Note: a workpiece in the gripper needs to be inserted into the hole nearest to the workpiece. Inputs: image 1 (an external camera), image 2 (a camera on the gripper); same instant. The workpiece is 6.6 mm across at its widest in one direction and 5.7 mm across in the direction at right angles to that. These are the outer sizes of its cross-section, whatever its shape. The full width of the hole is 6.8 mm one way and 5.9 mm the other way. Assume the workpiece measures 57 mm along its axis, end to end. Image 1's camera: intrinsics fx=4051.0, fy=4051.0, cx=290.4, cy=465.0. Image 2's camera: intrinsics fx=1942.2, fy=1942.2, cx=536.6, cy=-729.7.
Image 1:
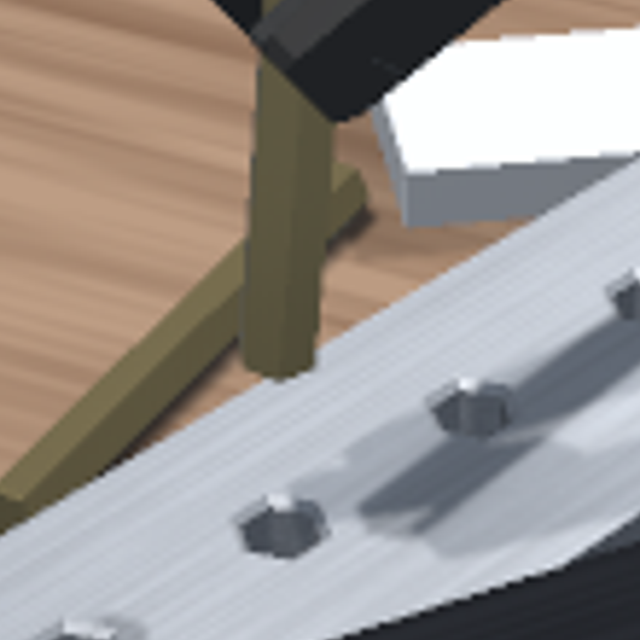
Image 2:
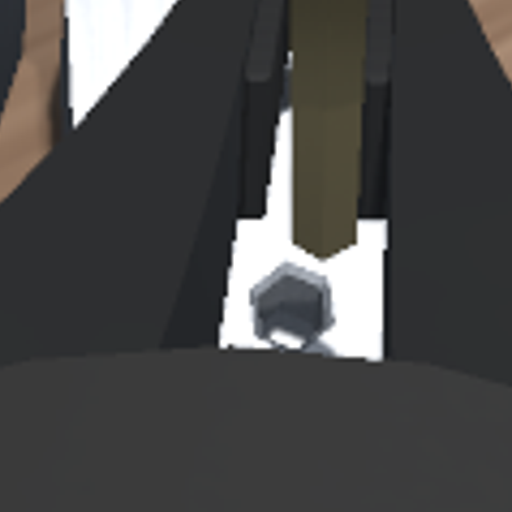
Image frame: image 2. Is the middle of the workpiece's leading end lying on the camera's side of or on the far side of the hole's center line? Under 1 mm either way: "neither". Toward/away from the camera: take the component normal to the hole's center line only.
neither
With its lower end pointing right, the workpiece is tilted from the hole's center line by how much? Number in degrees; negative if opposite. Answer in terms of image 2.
6
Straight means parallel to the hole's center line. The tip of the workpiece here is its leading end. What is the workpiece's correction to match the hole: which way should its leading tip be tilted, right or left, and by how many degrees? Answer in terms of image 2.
Left, 6 degrees
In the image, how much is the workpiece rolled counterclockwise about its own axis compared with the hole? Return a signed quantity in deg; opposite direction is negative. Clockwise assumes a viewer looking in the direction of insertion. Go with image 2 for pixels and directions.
-12
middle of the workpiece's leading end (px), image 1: [277, 357]
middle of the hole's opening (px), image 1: [280, 526]
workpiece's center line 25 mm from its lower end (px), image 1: [296, 101]
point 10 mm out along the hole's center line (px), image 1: [280, 427]
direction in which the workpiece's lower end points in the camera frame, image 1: [-0.06, 0.72, 0.69]
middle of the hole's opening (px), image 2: [292, 306]
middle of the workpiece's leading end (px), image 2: [324, 226]
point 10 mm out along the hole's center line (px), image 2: [303, 252]
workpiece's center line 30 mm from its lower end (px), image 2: [329, 30]
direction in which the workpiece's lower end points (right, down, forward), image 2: [-0.08, 0.80, 0.60]
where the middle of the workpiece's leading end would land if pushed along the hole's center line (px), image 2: [305, 313]
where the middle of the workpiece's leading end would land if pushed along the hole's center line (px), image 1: [277, 516]
